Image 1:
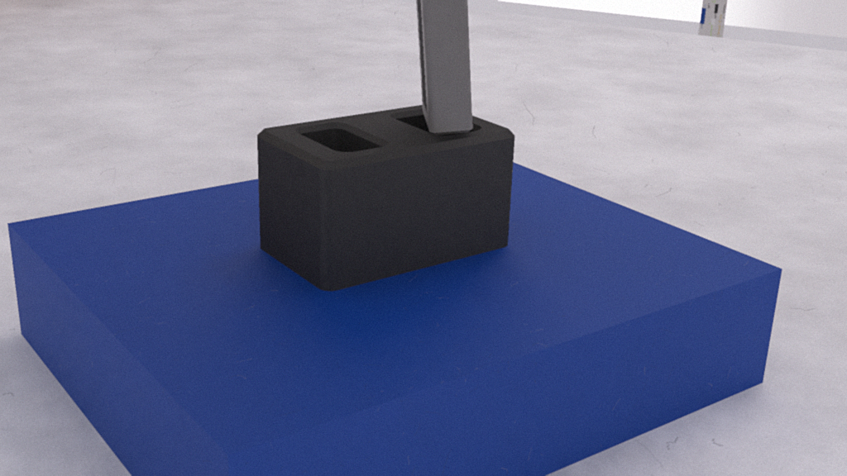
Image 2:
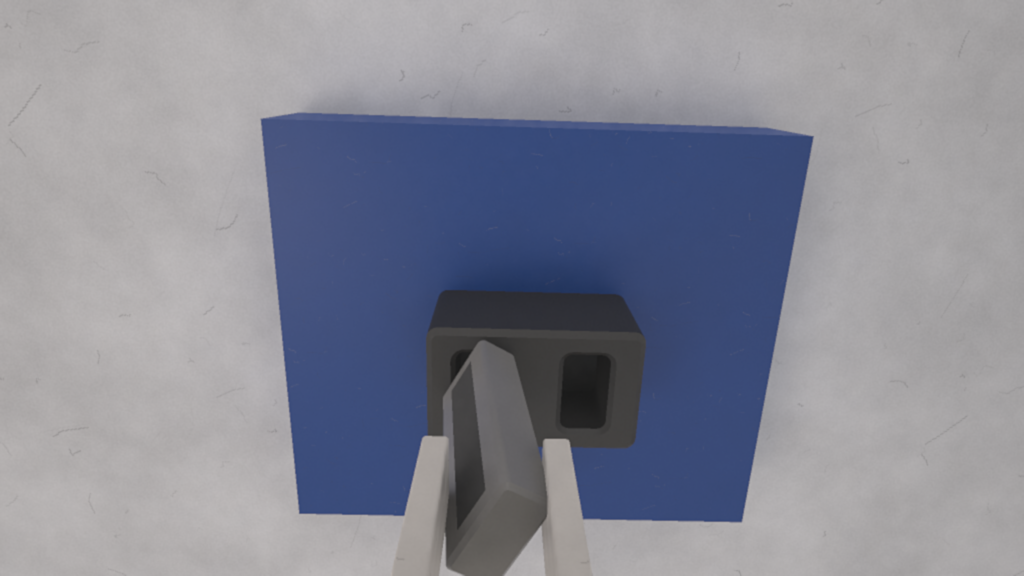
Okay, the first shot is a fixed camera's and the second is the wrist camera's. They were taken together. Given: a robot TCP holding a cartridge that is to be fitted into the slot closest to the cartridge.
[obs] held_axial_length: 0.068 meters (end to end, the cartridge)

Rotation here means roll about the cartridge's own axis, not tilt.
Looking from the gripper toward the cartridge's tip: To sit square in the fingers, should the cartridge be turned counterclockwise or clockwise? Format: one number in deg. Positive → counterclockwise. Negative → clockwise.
30
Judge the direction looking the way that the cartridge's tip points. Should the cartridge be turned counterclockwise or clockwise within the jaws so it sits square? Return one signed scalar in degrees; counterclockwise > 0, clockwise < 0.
30
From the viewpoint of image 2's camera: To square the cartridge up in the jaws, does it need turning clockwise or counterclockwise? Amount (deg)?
30° counterclockwise
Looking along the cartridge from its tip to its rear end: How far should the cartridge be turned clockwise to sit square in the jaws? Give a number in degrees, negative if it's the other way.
30
